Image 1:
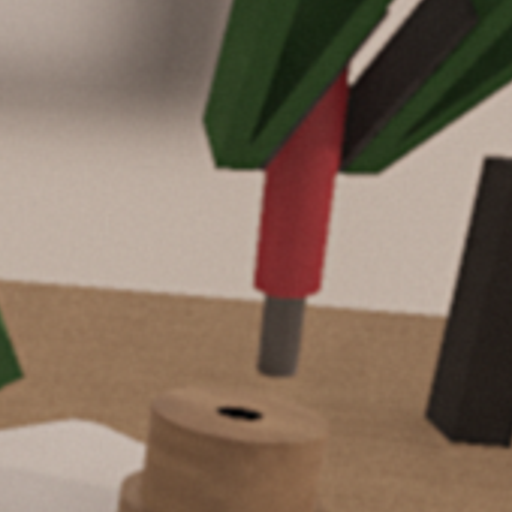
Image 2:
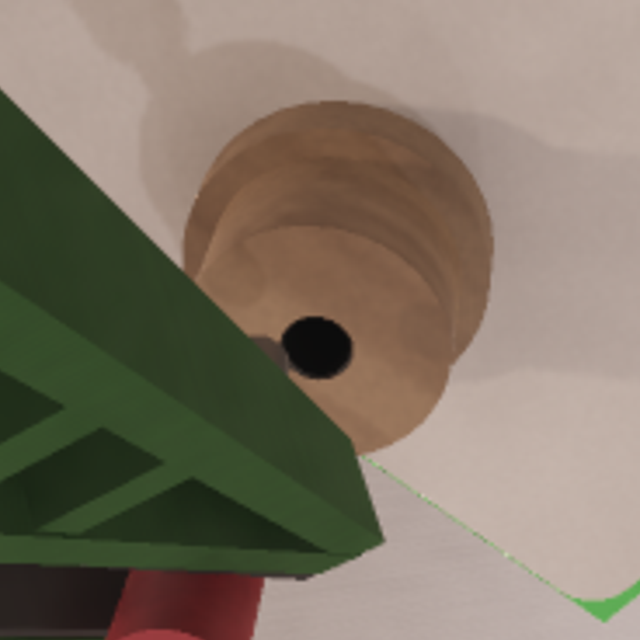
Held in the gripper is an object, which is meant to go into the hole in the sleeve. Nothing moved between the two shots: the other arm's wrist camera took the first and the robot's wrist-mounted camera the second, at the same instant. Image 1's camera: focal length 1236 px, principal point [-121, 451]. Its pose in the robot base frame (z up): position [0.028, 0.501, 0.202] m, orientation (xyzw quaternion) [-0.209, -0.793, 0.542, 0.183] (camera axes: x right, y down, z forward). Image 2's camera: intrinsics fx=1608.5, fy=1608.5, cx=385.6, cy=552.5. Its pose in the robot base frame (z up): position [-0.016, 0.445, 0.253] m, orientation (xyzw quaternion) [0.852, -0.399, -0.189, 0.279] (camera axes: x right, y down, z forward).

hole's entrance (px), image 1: [239, 413]
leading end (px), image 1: [276, 370]
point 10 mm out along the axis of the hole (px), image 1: [256, 316]
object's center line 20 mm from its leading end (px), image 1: [300, 166]
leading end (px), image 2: [258, 363]
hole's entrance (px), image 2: [316, 348]
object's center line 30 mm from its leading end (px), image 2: [183, 629]
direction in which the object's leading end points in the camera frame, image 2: [0.04, -0.50, 0.86]
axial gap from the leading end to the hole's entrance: 5.5 mm
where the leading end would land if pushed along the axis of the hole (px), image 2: [272, 317]
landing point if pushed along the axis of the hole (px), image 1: [266, 424]
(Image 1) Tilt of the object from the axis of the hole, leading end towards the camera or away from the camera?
away
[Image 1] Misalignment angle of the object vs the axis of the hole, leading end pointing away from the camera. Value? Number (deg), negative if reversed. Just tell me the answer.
+9
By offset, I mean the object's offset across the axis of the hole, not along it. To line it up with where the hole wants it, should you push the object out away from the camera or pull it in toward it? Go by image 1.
Push out
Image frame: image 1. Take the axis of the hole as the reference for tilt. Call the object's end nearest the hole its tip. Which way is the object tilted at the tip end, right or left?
Right
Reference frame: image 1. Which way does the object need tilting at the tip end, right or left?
Left
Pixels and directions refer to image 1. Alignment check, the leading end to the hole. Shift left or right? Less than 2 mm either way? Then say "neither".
left
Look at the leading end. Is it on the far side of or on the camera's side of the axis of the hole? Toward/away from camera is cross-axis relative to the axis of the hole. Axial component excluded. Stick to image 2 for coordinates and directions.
camera's side
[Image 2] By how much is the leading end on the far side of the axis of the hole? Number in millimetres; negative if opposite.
-1.4
